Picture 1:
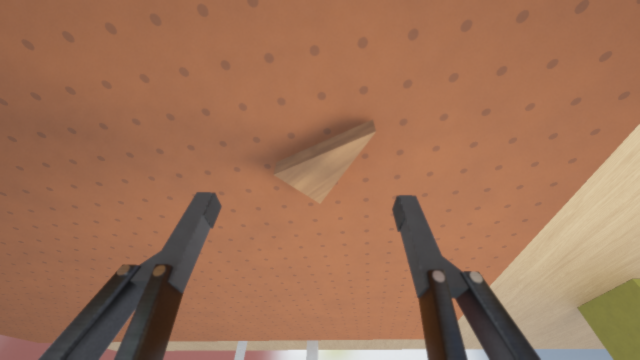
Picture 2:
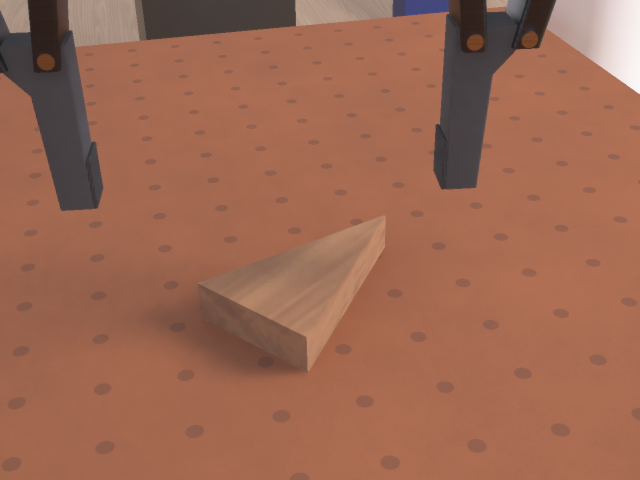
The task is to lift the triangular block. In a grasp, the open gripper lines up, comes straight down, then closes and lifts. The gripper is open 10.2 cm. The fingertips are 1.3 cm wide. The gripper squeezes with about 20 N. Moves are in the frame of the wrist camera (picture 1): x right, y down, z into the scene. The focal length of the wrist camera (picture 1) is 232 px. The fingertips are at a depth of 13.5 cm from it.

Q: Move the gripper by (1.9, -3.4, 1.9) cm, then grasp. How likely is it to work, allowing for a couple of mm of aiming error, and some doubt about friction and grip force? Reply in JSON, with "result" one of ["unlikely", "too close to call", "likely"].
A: {"result": "likely"}

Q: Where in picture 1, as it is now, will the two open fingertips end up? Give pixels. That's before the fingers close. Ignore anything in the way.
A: (260, 146) and (414, 148)
